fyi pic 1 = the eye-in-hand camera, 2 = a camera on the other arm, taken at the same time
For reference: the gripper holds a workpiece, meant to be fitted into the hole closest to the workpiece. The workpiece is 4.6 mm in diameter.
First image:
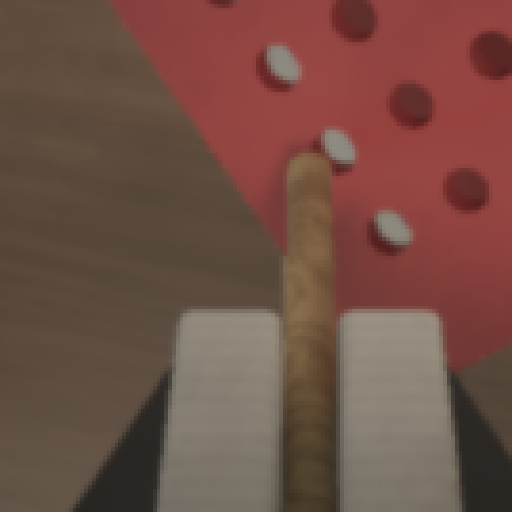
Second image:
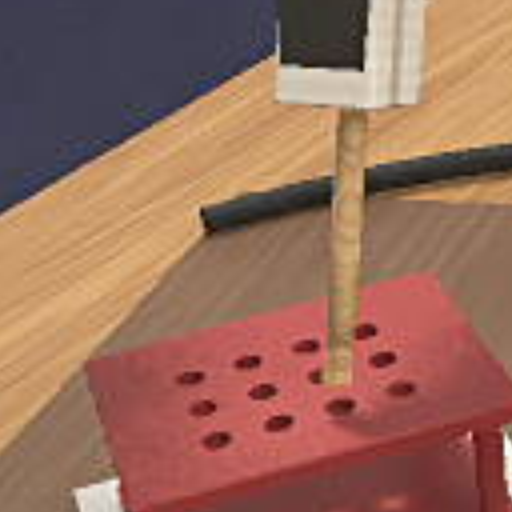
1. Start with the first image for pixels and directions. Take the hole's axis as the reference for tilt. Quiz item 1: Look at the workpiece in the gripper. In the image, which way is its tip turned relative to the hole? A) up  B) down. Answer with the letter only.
A

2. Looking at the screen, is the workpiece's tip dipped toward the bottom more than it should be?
No

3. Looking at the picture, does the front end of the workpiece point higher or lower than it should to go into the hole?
higher

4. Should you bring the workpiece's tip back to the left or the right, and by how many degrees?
The right, 21°

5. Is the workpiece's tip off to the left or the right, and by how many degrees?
The left, 21°

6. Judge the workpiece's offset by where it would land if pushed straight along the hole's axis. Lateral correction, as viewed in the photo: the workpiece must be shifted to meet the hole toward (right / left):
Right

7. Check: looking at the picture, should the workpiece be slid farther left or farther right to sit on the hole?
Farther right
